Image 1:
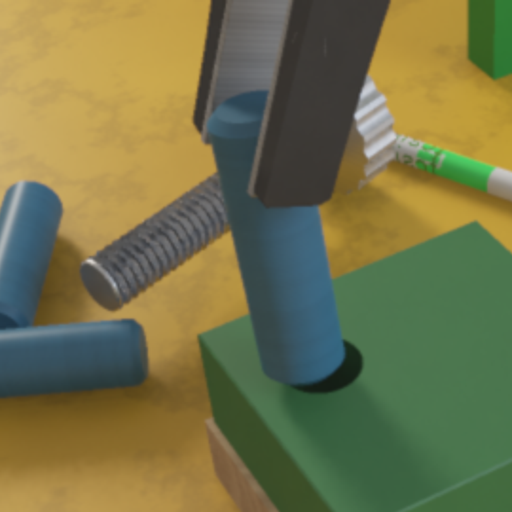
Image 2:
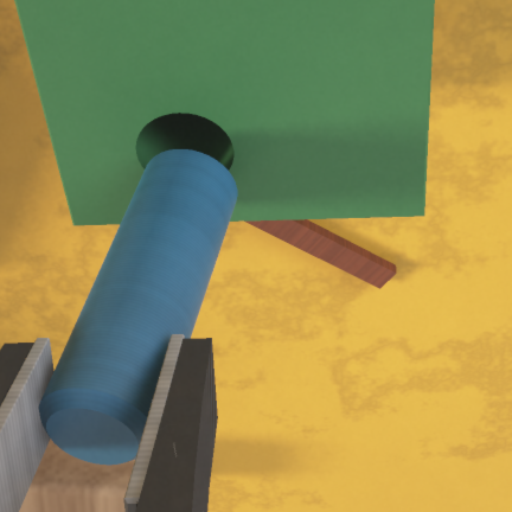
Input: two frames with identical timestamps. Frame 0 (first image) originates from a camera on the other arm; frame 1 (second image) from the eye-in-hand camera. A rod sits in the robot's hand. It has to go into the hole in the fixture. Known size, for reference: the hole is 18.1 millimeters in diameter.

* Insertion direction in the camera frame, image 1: [0.08, 0.66, 0.75]
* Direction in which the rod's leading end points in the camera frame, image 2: [0.14, -0.66, 0.74]
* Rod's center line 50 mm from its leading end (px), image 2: [109, 393]
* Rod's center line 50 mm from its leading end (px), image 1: [259, 146]

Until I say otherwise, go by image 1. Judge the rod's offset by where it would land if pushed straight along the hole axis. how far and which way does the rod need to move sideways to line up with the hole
3.6 mm right

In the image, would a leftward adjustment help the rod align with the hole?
No
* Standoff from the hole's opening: 2.6 mm
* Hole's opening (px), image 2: [185, 152]
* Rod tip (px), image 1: [304, 366]
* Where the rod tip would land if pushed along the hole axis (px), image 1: [305, 375]
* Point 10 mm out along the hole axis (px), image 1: [317, 328]

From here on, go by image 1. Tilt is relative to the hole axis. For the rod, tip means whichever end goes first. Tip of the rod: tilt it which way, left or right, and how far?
4° to the left

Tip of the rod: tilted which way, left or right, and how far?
4° to the right

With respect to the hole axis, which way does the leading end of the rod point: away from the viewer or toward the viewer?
Toward

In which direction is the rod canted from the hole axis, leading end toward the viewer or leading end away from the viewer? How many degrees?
Toward, 9°
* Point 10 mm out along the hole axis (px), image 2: [179, 187]

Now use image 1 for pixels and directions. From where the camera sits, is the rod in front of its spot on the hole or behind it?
in front

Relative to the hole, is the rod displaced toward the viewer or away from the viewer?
Toward the viewer
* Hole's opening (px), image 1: [321, 364]
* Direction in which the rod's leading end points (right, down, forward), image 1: [0.16, 0.75, 0.64]
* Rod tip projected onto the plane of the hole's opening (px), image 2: [194, 170]
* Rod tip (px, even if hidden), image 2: [193, 179]

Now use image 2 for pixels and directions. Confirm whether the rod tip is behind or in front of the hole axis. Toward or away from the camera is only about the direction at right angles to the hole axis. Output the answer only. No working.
Behind

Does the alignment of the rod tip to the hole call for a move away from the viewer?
No
